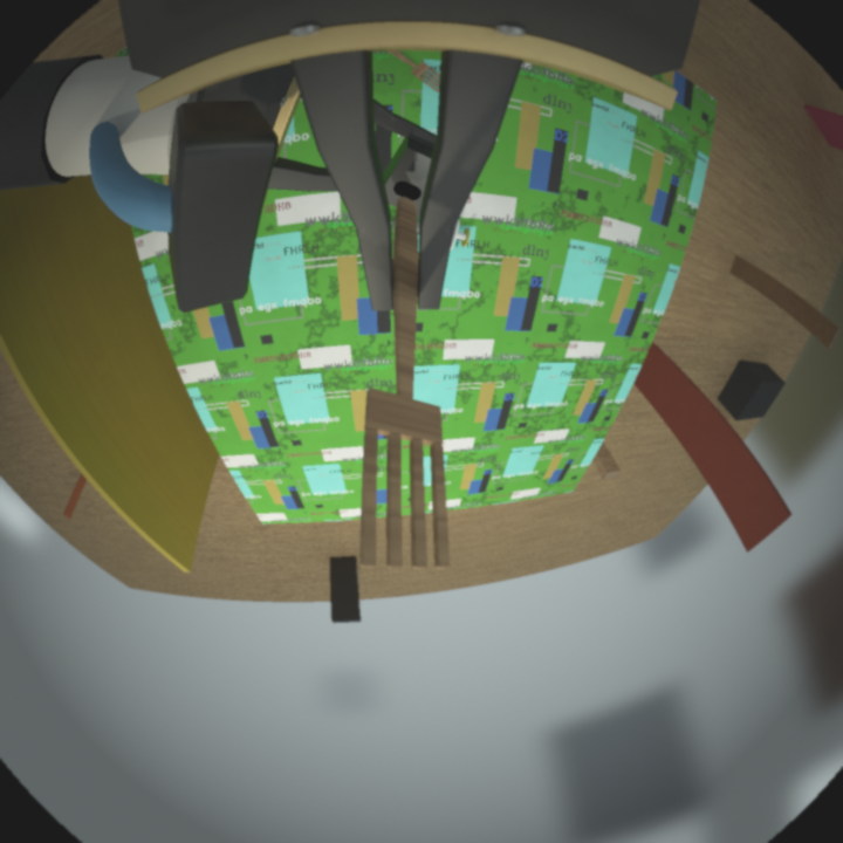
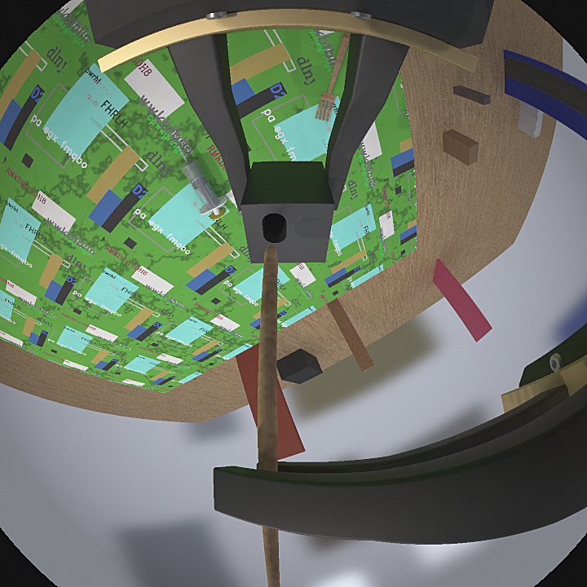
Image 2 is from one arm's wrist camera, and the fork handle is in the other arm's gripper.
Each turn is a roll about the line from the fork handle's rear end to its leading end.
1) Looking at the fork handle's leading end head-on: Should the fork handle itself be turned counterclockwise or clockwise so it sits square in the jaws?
clockwise
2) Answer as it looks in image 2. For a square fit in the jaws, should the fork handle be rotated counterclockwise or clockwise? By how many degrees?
counterclockwise, 28°
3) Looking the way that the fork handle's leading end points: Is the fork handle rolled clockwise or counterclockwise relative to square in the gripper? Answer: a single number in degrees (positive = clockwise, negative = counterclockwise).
28
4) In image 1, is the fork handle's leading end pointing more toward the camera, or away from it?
away
